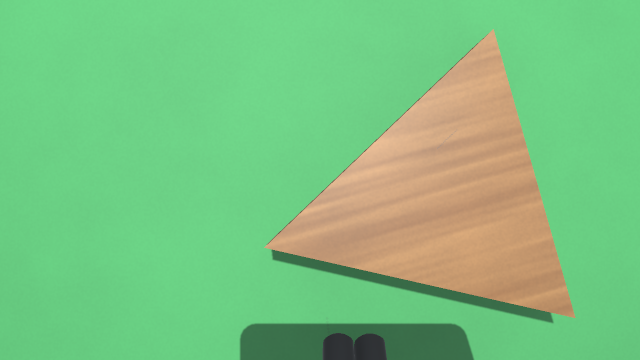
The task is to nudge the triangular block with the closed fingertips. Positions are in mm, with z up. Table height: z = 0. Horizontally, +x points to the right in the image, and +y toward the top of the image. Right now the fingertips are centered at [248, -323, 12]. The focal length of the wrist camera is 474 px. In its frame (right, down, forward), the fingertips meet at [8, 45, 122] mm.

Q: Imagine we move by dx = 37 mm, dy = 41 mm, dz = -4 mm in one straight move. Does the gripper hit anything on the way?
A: Yes.

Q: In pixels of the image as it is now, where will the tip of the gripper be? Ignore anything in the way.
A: [488, 195]
